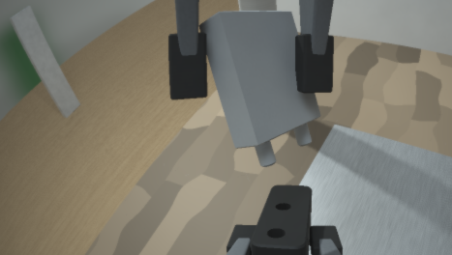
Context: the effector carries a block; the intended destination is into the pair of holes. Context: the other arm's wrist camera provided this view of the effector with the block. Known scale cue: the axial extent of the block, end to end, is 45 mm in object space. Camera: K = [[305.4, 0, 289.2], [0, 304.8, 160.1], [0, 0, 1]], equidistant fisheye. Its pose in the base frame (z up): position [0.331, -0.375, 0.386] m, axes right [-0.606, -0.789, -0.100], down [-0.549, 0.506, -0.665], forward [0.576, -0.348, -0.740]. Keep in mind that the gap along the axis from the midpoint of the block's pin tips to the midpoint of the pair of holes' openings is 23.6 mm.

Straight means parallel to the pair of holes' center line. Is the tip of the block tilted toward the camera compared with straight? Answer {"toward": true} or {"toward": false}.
{"toward": true}
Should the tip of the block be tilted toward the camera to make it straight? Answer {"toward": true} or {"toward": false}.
{"toward": false}
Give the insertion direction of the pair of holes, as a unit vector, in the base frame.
[-0.34, 0.37, -0.87]
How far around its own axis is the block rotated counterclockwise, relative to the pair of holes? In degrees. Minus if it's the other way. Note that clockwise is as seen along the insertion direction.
-32.6
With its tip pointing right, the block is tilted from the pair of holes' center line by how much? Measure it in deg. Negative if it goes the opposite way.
15.3
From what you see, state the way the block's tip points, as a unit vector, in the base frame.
[-0.54, 0.18, -0.82]
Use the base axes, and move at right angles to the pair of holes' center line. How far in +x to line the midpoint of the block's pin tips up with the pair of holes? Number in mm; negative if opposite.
1.9
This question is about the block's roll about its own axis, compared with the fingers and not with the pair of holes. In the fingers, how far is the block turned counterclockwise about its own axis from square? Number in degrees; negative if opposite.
29.5
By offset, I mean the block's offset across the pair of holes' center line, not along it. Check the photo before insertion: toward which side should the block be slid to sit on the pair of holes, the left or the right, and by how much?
The left, 3.0 mm
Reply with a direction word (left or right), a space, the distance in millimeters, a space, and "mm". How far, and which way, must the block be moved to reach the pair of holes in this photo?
left 3.0 mm
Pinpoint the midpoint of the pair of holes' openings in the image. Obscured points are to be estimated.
(280, 218)
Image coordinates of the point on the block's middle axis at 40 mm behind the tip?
(252, 31)
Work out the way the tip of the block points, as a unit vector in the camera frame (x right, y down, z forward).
[0.27, 0.93, 0.24]
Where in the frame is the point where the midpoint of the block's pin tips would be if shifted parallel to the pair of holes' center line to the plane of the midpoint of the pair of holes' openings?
(288, 219)
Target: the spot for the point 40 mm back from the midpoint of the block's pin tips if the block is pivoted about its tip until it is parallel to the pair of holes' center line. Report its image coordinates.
(287, 25)
